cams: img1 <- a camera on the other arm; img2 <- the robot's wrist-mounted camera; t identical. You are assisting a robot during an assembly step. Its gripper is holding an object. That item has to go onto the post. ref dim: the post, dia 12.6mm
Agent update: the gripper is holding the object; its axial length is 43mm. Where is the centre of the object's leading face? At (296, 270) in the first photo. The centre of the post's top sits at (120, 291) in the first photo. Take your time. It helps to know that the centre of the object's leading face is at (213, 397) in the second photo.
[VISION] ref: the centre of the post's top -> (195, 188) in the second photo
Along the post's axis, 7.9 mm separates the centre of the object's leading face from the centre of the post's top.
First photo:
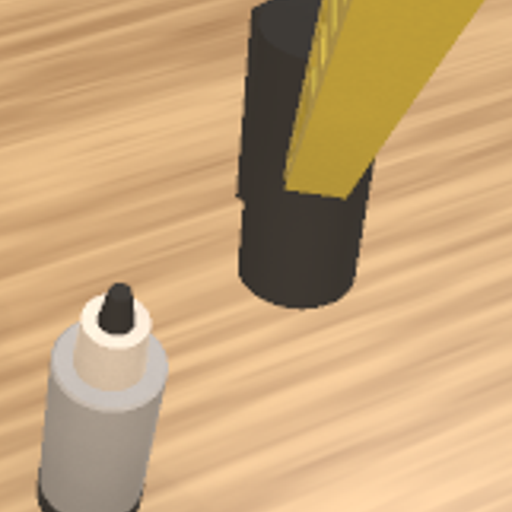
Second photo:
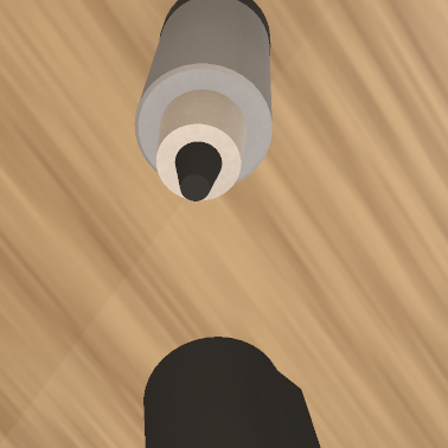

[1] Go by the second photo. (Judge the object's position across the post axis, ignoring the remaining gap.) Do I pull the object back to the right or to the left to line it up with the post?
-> left

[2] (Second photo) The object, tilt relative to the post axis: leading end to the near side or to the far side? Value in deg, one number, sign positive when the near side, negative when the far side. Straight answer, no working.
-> -7

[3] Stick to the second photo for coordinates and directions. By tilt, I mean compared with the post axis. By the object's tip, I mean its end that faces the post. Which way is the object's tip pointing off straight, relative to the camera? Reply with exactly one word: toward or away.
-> away

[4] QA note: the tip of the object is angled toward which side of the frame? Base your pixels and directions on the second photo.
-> Left

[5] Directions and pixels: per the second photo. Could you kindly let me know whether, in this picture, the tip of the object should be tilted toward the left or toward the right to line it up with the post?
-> The tip should be tilted toward the right.

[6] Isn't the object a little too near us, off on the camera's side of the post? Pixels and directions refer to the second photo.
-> No

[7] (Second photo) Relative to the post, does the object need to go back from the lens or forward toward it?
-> Forward toward the lens, 25.8 mm.

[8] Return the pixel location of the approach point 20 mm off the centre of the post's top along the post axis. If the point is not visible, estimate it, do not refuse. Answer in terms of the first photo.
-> (134, 205)

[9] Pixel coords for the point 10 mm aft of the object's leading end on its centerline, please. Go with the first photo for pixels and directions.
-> (302, 220)

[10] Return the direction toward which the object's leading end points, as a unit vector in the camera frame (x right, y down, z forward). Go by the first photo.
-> [0.00, 0.72, 0.69]

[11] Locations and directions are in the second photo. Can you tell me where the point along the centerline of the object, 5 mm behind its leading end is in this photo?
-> (217, 420)

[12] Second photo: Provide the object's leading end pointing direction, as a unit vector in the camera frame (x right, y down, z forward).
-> [-0.12, -0.29, 0.95]

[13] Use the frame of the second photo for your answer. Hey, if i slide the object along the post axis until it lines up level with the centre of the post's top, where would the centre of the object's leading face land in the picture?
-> (216, 359)

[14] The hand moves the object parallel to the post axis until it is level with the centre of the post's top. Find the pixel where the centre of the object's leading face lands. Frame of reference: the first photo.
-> (285, 303)

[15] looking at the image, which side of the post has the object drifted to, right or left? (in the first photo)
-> right
